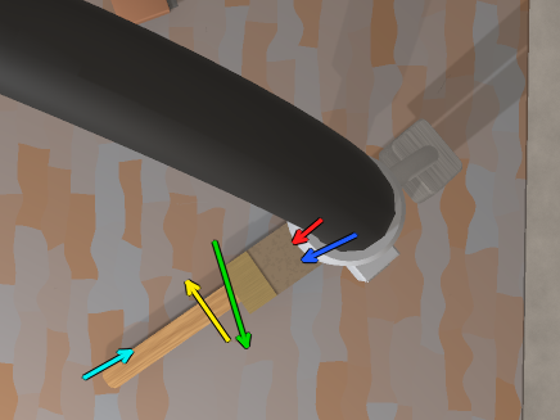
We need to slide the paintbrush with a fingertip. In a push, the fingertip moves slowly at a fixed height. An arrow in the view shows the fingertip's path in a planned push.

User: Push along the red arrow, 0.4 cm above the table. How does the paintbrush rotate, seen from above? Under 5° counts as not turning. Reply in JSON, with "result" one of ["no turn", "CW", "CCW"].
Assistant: {"result": "no turn"}
